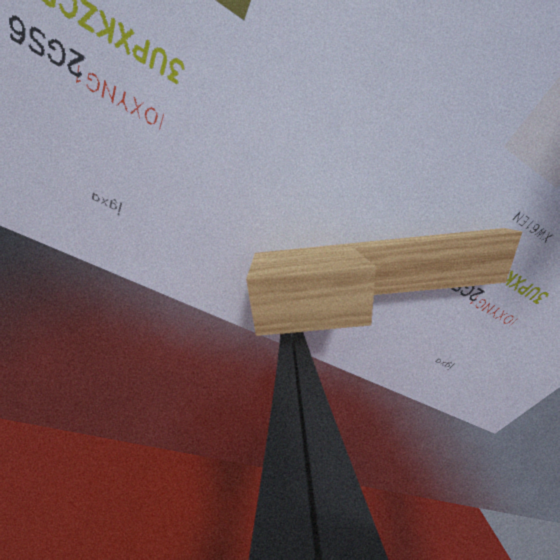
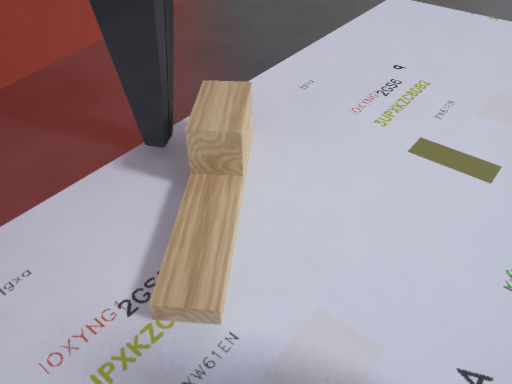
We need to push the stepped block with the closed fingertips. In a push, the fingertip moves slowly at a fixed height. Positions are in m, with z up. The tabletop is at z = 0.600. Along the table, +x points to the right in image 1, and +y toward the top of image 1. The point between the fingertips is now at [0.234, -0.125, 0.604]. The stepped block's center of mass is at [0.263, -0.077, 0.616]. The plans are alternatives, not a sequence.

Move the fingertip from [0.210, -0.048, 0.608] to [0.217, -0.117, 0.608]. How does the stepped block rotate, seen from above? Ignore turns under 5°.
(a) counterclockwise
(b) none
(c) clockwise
a

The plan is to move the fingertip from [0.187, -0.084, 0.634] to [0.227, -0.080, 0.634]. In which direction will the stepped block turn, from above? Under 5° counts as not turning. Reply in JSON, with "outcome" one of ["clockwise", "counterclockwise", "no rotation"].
{"outcome": "no rotation"}

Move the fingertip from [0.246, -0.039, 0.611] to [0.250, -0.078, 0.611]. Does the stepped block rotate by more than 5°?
Yes

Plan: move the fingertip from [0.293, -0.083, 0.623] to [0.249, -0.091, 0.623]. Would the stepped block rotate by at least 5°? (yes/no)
yes

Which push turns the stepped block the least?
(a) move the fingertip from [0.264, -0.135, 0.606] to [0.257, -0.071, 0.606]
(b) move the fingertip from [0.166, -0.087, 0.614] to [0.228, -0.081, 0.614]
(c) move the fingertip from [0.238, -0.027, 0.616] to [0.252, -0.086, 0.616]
(b)
